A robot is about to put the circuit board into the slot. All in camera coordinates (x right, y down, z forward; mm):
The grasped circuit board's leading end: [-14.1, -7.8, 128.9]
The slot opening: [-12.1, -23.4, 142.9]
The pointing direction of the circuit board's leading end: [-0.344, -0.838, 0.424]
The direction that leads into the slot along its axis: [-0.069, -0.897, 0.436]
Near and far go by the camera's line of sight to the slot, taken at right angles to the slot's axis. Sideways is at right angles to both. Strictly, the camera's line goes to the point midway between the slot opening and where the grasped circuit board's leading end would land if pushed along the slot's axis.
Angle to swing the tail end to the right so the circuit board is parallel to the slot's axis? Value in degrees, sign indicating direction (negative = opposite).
-16
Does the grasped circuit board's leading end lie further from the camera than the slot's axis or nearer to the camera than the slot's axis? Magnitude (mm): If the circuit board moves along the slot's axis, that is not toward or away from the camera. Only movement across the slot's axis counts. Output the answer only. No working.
5.5 mm nearer
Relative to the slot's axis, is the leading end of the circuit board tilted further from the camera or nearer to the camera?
further
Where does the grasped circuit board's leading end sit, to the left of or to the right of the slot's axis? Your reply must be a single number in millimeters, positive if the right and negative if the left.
-3.7
